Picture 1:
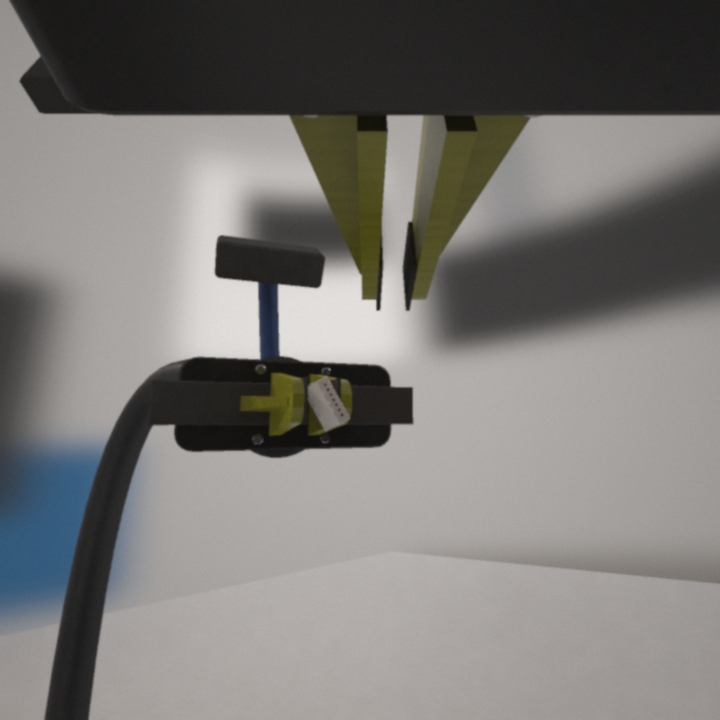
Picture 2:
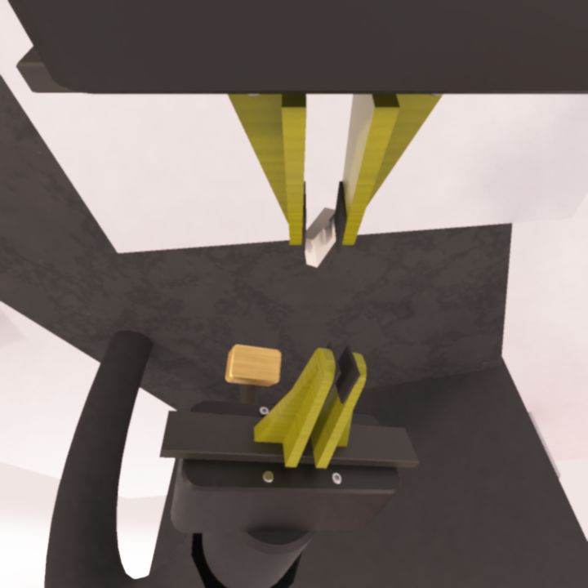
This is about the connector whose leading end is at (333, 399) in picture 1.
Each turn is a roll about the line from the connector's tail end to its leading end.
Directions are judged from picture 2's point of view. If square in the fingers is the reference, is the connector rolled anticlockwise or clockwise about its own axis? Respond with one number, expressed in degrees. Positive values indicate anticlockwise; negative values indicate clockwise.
-30
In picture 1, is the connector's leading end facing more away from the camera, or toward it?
toward
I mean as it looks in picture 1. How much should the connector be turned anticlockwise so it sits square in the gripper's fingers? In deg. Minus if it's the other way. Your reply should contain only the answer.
-30
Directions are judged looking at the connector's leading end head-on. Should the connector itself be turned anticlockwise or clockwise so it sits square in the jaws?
clockwise
